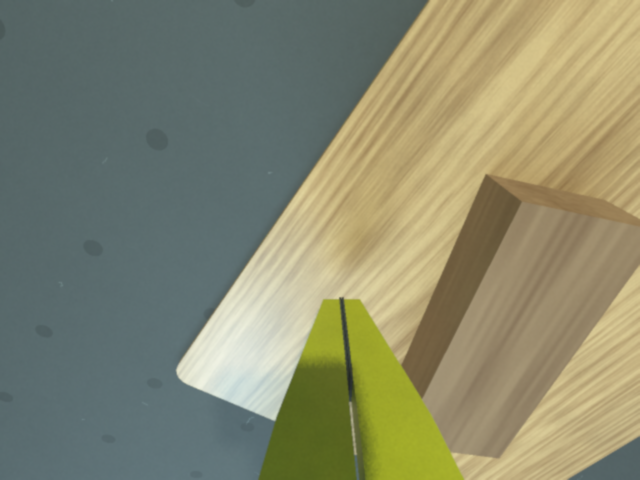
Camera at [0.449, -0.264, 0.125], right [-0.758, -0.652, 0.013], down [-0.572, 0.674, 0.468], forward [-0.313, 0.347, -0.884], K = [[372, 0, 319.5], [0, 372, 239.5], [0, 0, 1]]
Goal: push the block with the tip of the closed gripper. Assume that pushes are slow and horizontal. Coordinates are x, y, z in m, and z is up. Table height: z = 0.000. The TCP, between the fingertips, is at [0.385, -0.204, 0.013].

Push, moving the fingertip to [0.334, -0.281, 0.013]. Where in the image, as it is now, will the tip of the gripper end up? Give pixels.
[600, 246]

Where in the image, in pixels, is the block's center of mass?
[493, 332]

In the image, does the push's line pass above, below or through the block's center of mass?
Above it

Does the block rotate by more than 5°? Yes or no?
Yes

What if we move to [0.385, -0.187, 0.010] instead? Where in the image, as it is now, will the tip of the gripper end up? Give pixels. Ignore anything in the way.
[313, 326]

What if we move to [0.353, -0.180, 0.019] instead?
[361, 392]

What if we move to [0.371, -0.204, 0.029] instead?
[373, 356]

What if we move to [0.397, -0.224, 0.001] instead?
[351, 237]

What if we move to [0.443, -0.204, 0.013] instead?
[207, 215]
